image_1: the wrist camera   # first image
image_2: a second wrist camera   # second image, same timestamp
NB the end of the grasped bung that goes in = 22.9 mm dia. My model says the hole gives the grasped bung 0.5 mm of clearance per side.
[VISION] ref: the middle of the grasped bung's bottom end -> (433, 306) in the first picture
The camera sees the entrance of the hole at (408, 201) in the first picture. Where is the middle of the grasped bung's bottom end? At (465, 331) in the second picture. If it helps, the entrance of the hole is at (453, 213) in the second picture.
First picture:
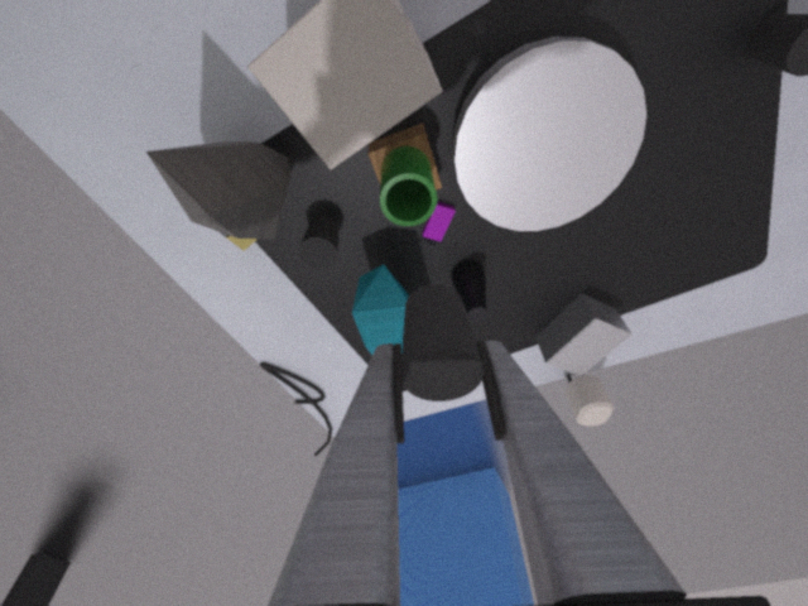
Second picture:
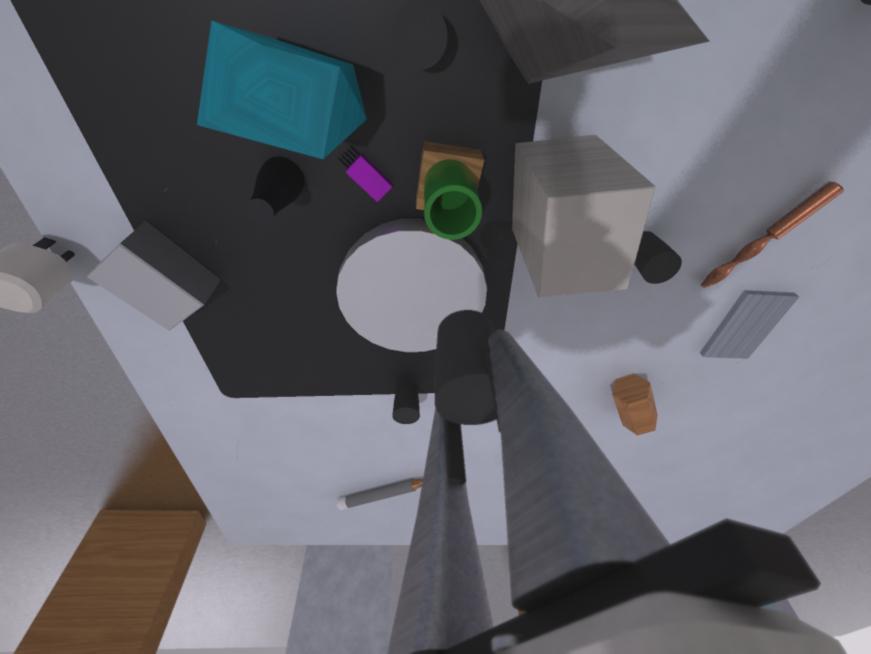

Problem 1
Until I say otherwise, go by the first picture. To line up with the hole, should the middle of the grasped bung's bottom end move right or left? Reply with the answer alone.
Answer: left
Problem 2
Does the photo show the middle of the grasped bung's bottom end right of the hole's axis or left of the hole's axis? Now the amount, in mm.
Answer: 5.5 mm right
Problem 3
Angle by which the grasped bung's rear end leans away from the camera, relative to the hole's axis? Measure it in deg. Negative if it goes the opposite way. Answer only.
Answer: 0
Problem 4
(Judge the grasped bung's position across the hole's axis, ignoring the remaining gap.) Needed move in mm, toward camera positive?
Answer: -1.1 mm
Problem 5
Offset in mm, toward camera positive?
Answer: 1.1 mm
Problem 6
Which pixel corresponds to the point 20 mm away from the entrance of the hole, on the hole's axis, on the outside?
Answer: (410, 220)
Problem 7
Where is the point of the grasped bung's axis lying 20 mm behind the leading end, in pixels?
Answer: (439, 348)
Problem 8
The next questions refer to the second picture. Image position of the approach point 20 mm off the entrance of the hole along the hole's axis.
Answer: (455, 232)
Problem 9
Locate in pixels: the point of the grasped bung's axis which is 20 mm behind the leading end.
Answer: (470, 372)
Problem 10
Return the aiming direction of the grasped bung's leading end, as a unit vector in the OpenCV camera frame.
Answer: [-0.03, -0.65, 0.76]
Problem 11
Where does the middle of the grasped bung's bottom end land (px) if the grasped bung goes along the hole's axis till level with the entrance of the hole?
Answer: (451, 223)
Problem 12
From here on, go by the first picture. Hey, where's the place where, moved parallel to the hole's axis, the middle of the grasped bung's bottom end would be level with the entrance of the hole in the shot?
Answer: (419, 197)
